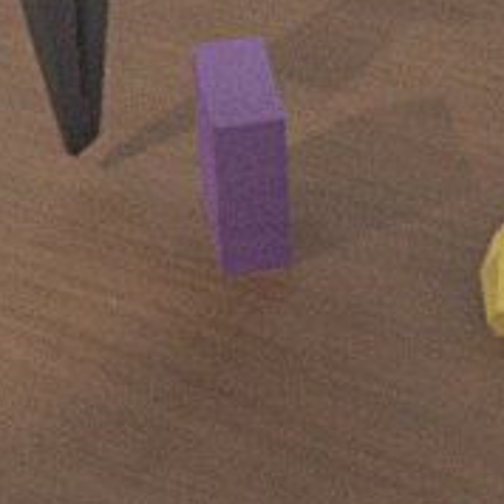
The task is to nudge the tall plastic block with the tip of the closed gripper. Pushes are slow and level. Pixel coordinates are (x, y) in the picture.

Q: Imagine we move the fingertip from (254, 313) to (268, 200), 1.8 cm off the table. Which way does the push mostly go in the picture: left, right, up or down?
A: up

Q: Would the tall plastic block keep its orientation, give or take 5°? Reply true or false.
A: false
